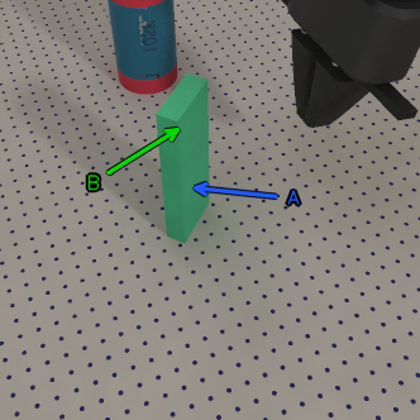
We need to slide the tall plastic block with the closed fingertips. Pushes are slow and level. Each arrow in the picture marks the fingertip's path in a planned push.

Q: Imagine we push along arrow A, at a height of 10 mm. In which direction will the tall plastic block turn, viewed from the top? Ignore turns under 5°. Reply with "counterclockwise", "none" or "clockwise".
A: counterclockwise
